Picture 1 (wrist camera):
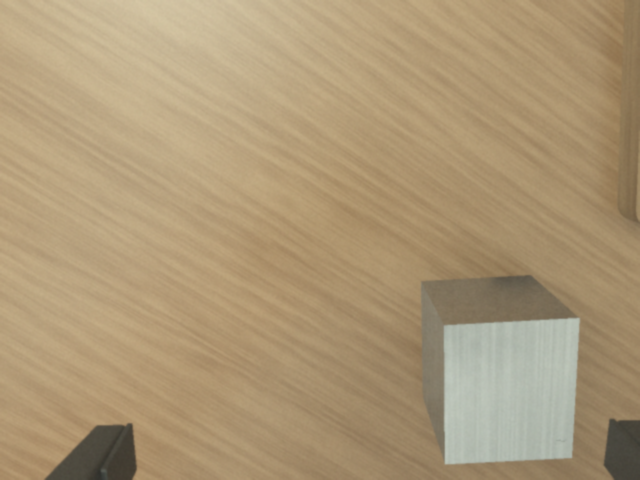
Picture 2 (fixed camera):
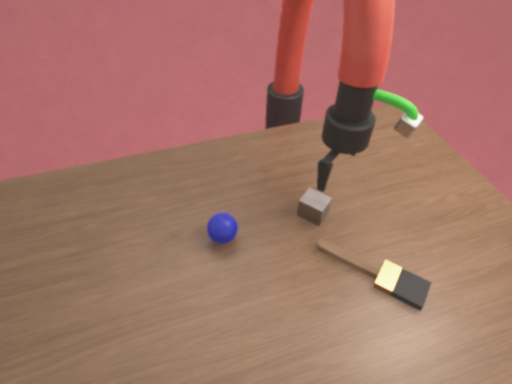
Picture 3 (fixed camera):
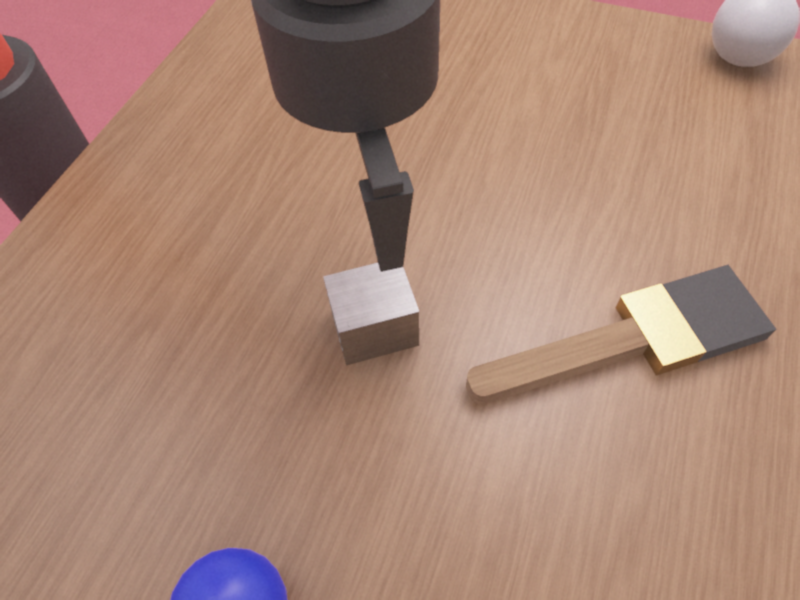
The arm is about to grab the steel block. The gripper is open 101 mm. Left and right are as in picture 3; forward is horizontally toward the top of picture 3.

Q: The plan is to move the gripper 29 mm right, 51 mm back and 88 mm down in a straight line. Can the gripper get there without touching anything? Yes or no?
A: No
